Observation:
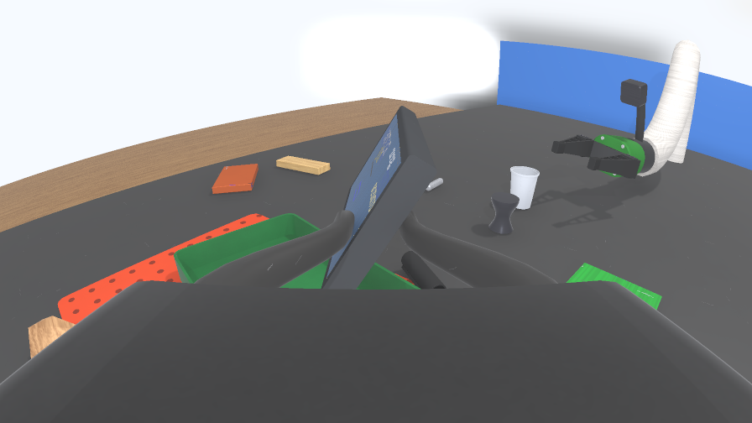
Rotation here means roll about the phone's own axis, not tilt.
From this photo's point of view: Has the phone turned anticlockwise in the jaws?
No
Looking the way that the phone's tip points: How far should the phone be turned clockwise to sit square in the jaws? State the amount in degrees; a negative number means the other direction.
-31
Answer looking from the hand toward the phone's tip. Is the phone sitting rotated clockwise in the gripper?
Yes
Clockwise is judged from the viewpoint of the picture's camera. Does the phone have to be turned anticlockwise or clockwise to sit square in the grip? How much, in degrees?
Anticlockwise, 31°
